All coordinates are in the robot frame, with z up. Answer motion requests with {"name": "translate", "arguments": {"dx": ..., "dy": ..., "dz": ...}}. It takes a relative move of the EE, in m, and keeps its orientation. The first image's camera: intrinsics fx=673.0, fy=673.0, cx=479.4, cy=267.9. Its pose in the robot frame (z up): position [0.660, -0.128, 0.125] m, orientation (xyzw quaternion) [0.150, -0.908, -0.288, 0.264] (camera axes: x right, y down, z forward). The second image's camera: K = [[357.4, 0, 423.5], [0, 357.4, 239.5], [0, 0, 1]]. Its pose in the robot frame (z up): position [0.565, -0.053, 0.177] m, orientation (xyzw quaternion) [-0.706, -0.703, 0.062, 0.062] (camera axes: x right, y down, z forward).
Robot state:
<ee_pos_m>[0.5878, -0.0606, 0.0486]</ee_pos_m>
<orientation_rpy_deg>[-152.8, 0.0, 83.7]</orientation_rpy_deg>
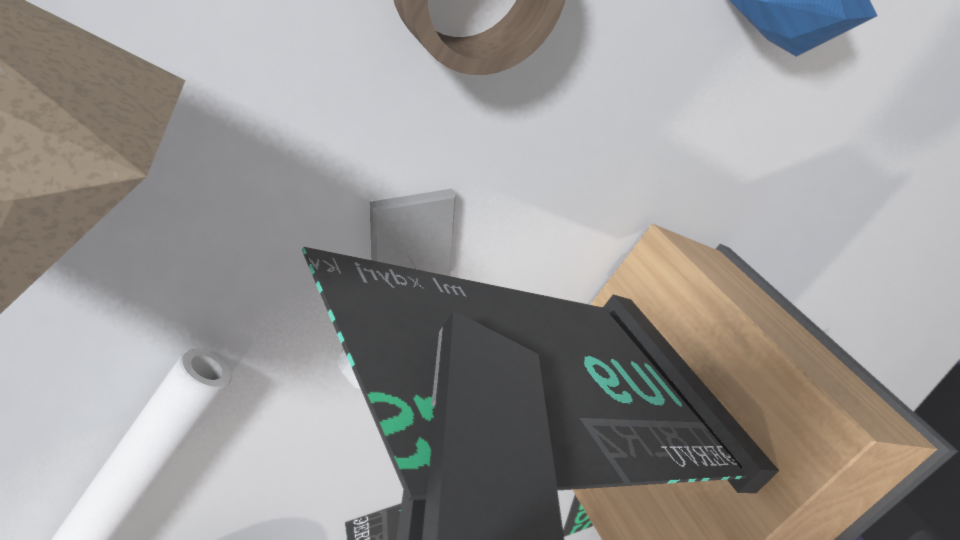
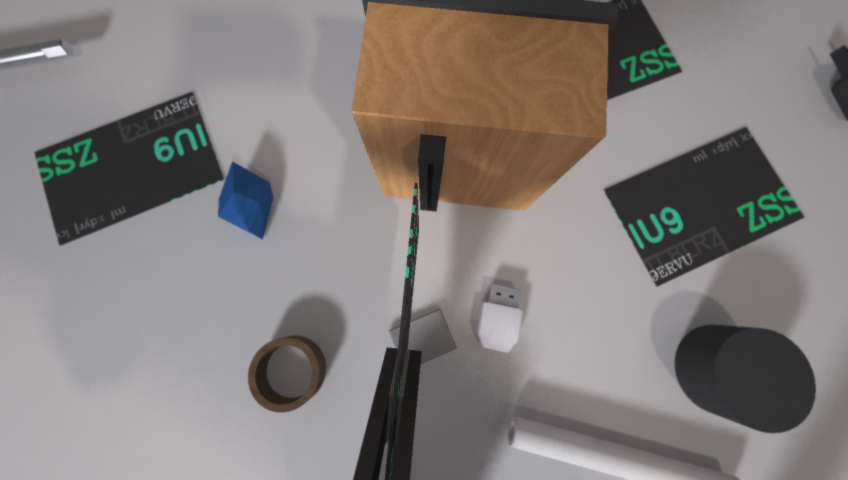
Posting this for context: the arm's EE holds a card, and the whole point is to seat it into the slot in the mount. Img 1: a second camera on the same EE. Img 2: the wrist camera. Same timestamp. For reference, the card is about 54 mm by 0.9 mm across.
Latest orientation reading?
[-152.8, 0.0, 83.7]
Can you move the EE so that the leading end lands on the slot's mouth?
{"name": "translate", "arguments": {"dx": -0.0090, "dy": 0.0046, "dz": -0.0053}}
